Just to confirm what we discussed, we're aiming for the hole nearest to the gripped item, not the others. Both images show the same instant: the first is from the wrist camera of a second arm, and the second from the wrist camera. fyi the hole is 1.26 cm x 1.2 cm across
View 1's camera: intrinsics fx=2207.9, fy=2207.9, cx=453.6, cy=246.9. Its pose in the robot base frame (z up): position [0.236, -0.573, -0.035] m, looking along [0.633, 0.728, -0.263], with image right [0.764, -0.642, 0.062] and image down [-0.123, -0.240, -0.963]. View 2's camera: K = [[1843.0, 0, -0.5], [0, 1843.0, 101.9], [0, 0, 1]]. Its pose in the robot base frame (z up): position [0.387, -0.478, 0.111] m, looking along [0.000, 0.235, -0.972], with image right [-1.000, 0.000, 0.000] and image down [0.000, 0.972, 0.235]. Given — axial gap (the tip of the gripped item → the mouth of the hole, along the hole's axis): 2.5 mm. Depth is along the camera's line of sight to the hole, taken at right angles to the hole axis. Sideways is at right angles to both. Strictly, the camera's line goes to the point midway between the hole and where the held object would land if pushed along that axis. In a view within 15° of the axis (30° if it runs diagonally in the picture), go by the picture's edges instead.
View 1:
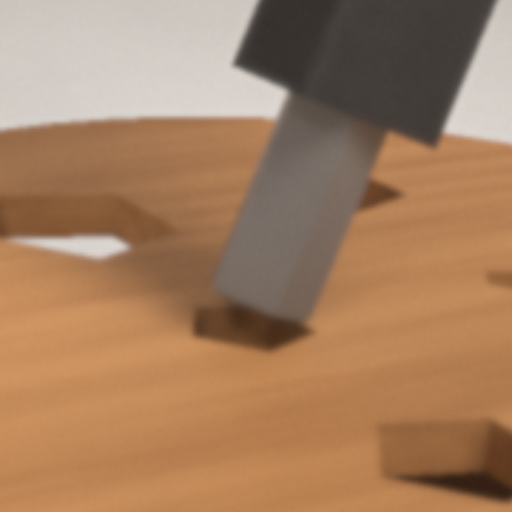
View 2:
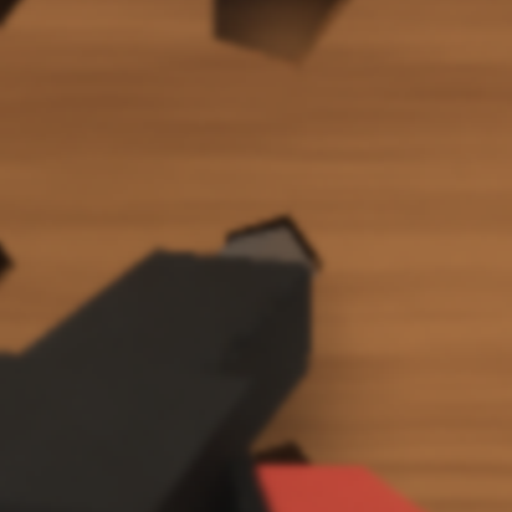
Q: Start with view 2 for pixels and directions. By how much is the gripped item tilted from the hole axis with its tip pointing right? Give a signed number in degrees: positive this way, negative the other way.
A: +19
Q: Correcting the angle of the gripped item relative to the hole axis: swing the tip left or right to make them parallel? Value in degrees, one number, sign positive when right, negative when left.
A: -19
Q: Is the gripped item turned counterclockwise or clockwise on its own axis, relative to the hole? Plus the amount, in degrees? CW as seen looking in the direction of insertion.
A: 0 degrees
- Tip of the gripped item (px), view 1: [254, 302]
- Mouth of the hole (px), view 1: [249, 326]
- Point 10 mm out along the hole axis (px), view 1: [258, 228]
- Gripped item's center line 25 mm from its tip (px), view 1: [353, 61]
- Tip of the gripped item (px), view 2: [271, 268]
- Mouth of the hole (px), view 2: [270, 264]
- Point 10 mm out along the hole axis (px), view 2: [282, 286]
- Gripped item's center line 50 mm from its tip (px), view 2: [145, 393]
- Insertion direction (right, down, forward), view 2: [0.00, -0.16, 0.99]
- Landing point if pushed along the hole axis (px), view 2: [268, 263]
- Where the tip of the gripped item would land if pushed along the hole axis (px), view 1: [252, 326]
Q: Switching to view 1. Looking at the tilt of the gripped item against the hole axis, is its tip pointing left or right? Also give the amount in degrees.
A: Left, 17 degrees
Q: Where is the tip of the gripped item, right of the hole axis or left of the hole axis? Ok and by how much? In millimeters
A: Right, 0.3 mm
